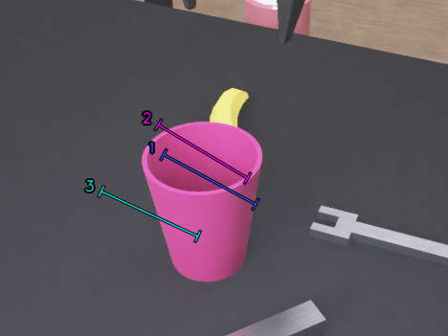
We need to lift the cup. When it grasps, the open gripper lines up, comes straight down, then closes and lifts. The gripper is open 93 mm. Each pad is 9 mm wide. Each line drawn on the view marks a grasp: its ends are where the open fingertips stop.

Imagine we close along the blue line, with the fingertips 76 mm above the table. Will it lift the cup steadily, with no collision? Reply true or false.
true
